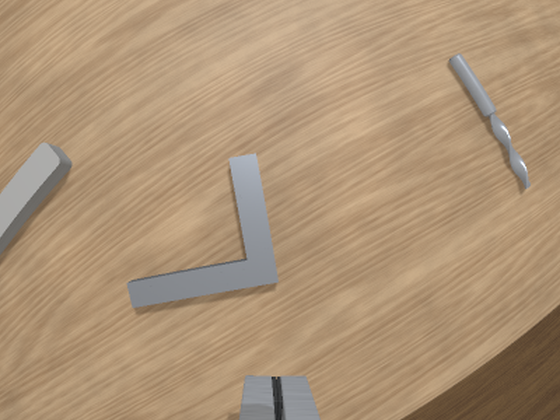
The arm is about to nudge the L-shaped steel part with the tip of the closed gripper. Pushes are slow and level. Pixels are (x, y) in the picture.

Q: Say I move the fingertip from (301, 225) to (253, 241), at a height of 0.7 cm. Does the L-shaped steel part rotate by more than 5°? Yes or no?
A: No
